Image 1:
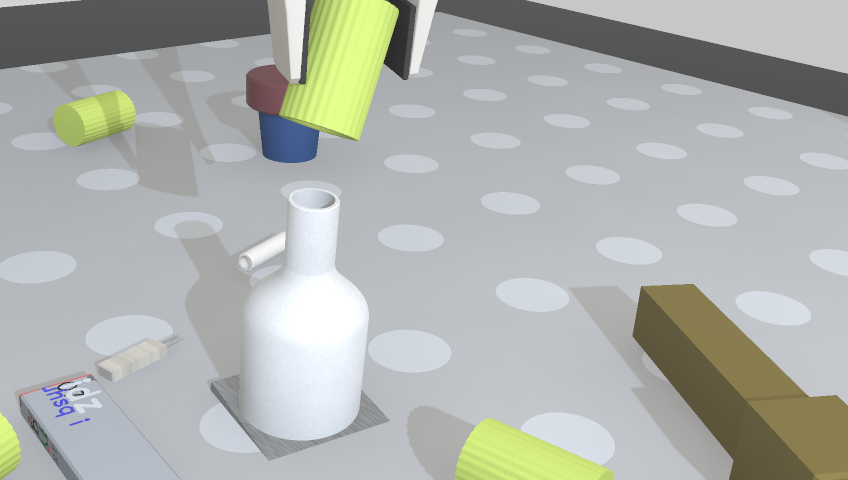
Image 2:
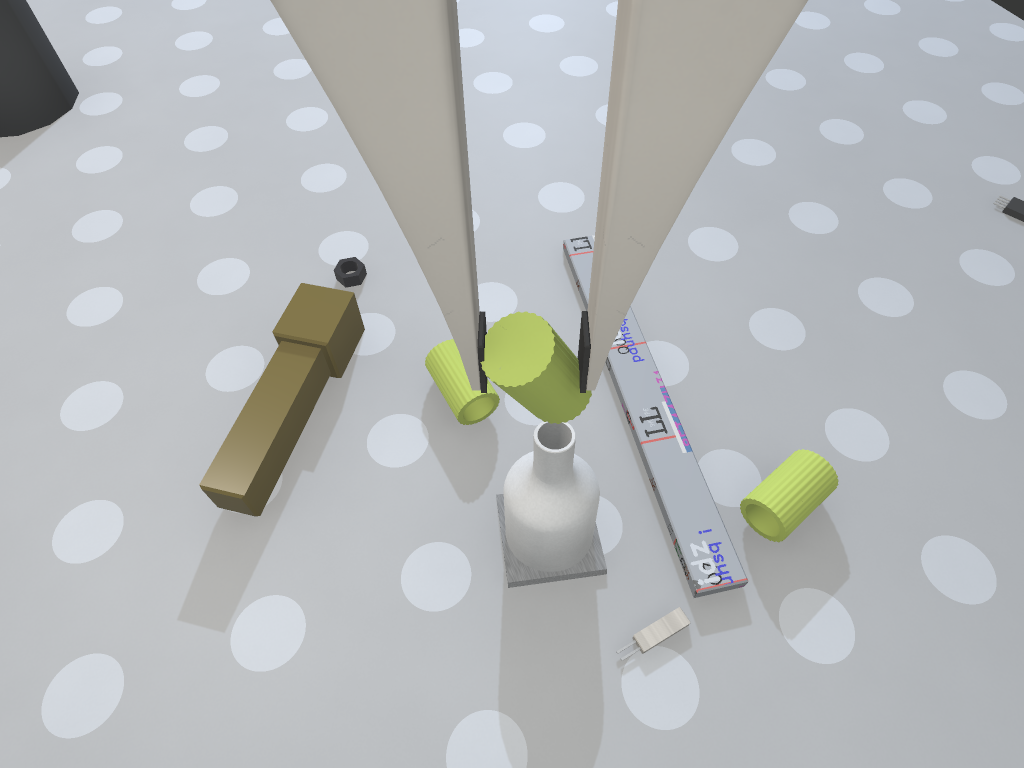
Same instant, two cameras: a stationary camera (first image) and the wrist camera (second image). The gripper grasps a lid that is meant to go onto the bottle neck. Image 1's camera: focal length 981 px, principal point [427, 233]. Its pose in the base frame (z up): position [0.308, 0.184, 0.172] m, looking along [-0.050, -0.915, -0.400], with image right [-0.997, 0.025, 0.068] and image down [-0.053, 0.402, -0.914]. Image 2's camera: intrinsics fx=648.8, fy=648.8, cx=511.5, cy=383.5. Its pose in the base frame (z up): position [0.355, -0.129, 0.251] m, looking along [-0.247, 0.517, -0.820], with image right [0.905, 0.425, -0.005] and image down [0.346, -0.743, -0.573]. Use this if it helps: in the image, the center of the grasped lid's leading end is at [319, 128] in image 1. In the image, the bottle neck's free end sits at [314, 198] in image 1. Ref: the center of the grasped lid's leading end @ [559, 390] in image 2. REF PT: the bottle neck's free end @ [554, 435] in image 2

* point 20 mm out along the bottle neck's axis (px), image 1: [319, 121]
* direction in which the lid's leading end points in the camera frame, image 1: [-0.30, 0.95, 0.01]
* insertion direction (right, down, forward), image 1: [-0.12, 0.88, 0.46]
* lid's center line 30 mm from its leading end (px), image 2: [518, 350]
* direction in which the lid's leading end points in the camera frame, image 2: [0.39, 0.33, 0.86]
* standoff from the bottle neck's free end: 19.0 mm
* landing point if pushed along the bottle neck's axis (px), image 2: [556, 430]
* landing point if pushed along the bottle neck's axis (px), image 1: [313, 202]
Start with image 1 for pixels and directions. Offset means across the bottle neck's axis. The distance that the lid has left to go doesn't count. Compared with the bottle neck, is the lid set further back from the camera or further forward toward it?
Further forward
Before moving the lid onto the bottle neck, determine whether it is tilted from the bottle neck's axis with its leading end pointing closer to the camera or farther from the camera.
closer
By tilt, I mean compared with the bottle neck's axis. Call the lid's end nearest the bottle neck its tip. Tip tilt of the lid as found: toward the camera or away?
As found, the tip is tilted 26° toward the camera.
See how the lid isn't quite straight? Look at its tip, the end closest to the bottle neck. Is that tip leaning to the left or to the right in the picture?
Left
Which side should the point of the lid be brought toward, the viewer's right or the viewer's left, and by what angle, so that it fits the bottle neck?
The viewer's right, 13°
